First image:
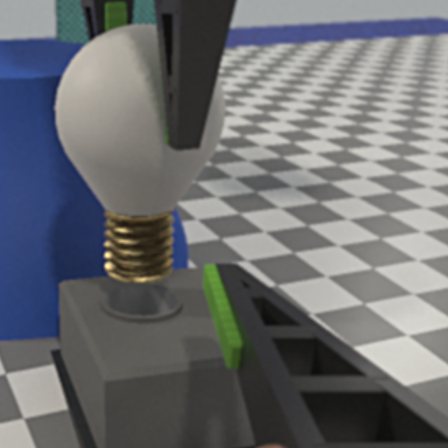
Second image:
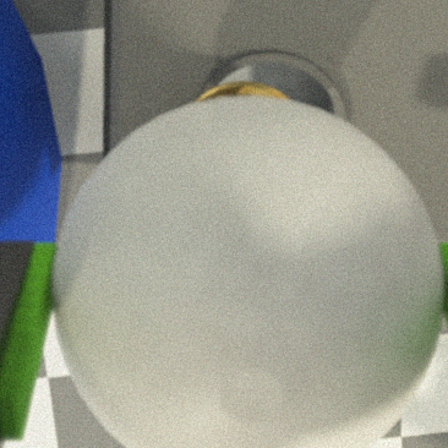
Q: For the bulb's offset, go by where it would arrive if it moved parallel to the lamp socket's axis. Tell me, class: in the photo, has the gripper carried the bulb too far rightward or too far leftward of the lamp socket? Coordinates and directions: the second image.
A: It has carried it too far leftward.
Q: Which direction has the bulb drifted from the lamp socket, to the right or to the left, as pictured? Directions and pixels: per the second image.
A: It has drifted to the left.
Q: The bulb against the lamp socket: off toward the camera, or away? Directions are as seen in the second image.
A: toward the camera
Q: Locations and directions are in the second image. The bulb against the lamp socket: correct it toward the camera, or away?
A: away
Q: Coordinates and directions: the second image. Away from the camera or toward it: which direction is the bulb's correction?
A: Away from the camera.
